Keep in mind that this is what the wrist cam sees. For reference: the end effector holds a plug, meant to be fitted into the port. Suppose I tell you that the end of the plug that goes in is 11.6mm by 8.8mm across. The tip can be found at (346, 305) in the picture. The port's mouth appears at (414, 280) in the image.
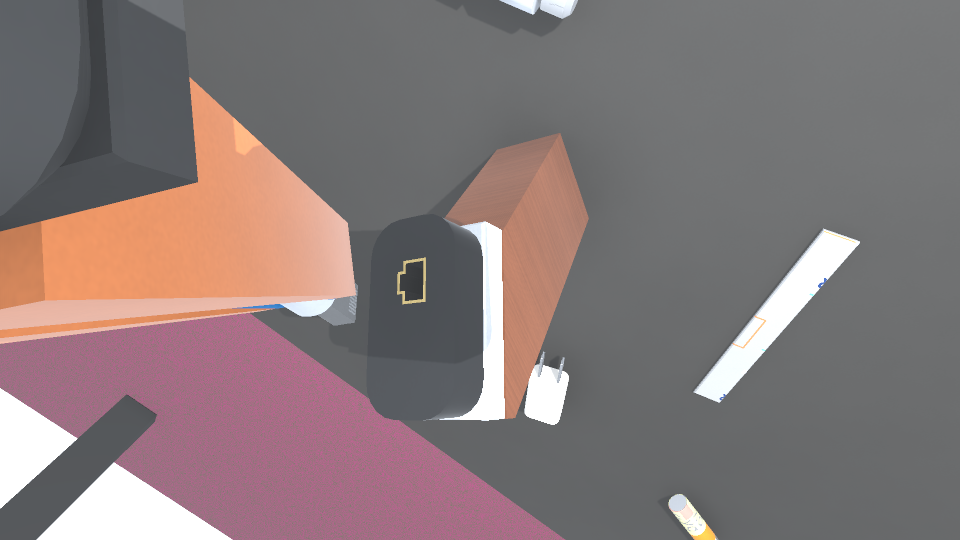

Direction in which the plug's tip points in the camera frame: [0.30, 0.43, 0.85]
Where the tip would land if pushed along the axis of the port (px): (387, 313)

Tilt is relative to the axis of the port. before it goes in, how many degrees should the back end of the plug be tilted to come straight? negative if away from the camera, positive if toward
-9°

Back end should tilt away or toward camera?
away

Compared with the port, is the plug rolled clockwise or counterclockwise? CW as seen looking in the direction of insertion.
Counterclockwise

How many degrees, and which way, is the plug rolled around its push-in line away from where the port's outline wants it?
7° counterclockwise.

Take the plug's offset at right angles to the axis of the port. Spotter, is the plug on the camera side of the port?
No

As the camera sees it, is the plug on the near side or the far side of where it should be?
the far side

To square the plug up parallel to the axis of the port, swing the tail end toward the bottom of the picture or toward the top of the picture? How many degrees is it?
16° down

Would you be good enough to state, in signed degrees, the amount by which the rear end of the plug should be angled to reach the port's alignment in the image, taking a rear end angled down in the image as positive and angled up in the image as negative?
+16°

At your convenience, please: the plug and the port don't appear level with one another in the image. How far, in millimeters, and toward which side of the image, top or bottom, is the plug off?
Toward the bottom, 11.6 mm

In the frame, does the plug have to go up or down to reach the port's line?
It has to go up in the frame.
